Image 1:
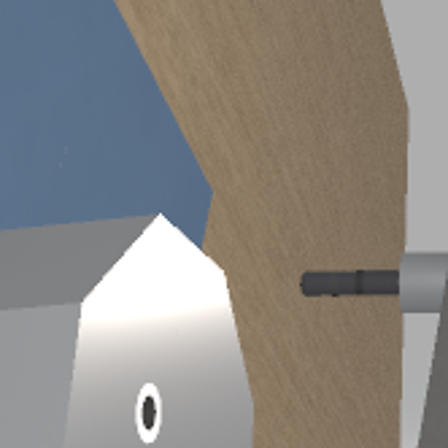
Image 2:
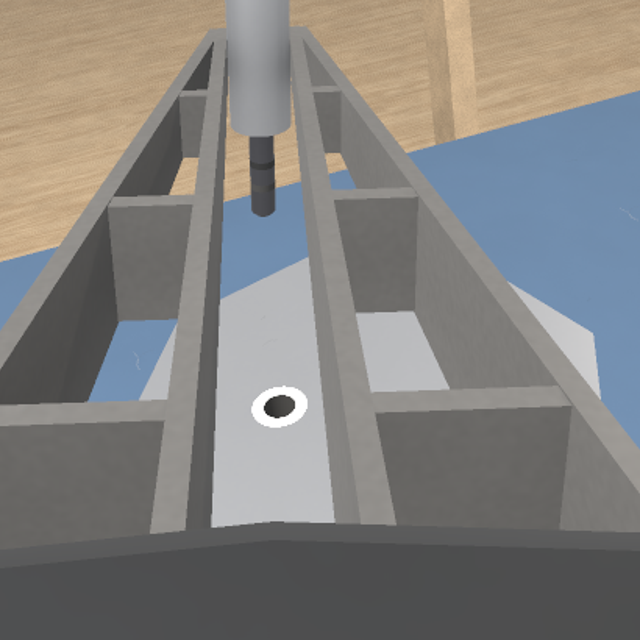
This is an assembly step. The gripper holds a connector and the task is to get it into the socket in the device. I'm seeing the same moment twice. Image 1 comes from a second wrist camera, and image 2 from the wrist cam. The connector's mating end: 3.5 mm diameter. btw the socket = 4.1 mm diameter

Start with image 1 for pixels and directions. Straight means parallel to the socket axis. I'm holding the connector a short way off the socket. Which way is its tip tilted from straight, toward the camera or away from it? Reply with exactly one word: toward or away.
toward
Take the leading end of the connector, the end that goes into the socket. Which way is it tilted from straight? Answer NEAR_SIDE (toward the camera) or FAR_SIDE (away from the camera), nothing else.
NEAR_SIDE
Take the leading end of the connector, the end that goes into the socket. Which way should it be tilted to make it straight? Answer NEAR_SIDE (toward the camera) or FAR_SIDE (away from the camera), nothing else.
FAR_SIDE
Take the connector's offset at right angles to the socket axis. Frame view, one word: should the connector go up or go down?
down
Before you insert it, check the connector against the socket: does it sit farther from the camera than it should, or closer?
Farther
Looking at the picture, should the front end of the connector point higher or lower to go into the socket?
lower
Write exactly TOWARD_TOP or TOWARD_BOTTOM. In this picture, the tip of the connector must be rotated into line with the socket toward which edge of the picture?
TOWARD_BOTTOM
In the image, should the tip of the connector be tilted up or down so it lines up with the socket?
down
